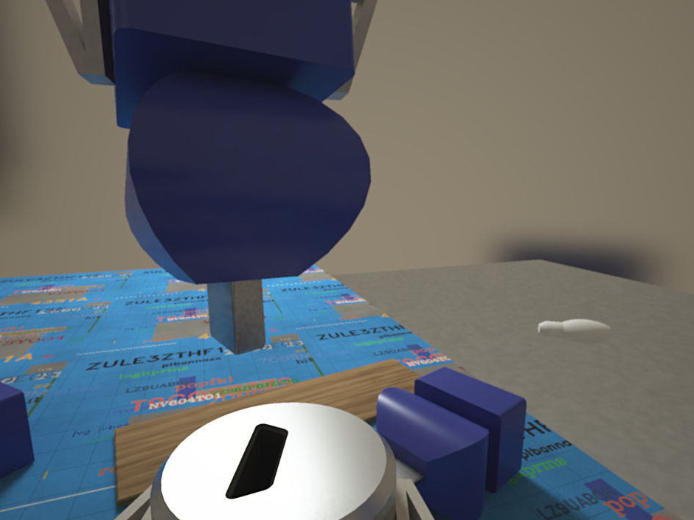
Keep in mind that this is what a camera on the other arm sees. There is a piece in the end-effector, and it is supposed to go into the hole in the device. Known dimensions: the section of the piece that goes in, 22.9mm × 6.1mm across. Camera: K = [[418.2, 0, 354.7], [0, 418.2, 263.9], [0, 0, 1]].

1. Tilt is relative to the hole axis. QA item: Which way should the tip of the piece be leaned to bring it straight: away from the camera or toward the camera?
The tip should be leaned 8° away from the camera.

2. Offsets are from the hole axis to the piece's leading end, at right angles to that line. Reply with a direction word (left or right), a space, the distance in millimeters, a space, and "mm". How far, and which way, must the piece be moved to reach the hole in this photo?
right 3.8 mm

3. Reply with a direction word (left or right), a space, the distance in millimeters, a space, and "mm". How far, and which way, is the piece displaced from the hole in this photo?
left 3.8 mm
